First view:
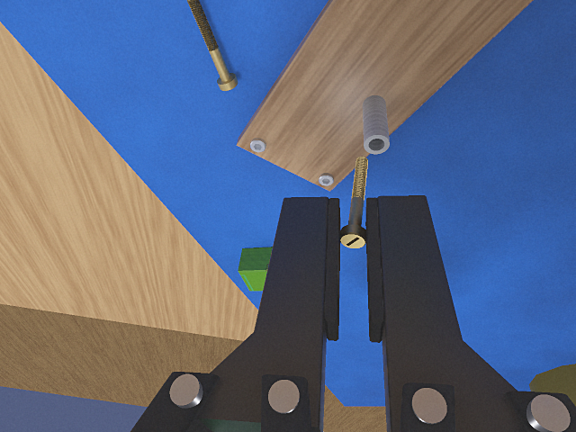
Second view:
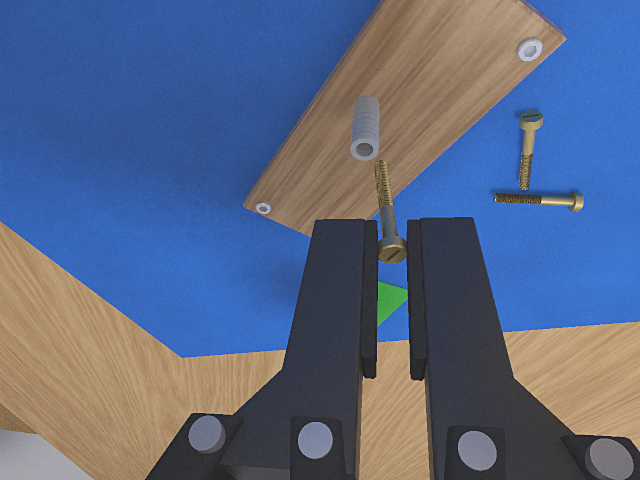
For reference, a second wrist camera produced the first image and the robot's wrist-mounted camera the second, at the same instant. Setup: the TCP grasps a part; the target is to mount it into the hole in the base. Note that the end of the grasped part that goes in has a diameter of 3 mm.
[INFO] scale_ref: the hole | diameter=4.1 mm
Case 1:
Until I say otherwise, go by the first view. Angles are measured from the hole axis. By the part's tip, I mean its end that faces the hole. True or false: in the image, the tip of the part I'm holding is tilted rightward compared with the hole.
True
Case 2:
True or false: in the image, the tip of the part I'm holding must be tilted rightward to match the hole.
False
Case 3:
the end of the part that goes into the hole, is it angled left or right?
right
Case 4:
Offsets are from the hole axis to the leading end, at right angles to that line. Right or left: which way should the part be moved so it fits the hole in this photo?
right
